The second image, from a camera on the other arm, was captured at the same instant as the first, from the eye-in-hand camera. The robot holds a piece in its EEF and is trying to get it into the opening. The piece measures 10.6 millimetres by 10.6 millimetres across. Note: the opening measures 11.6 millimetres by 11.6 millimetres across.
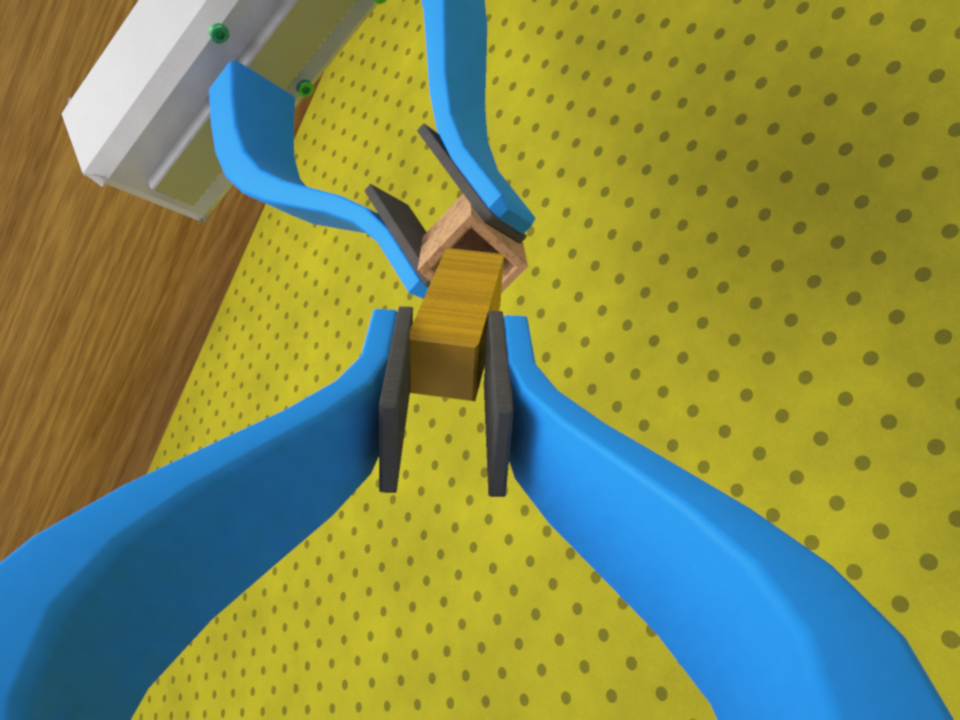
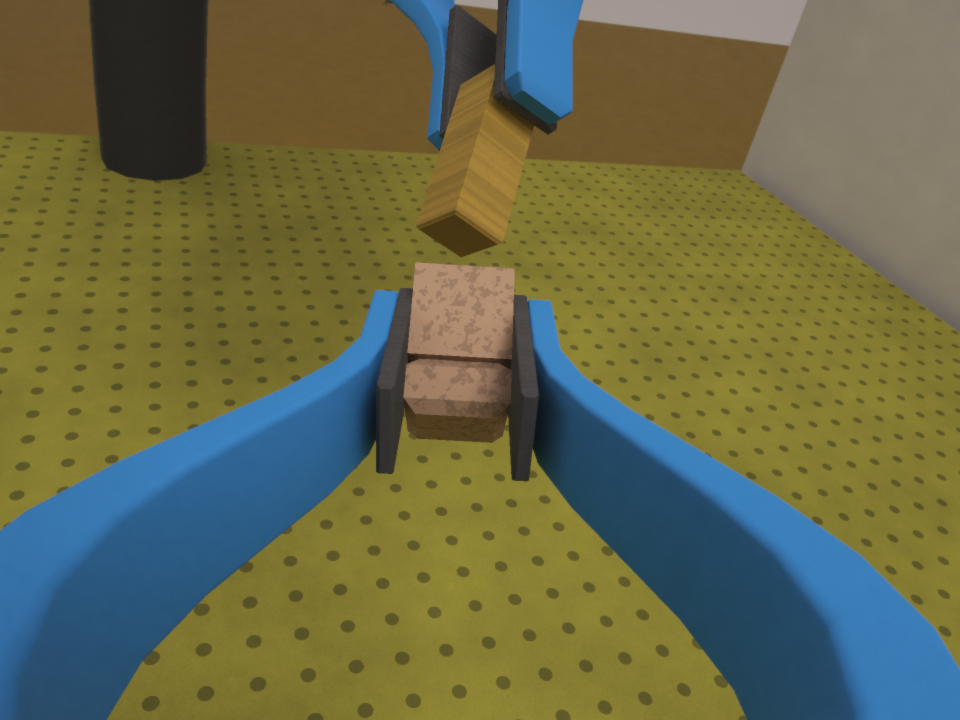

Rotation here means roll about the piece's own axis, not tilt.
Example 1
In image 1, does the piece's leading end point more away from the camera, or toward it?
Away

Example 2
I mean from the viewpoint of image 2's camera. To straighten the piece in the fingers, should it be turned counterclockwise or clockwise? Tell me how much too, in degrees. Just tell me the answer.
1 degree counterclockwise
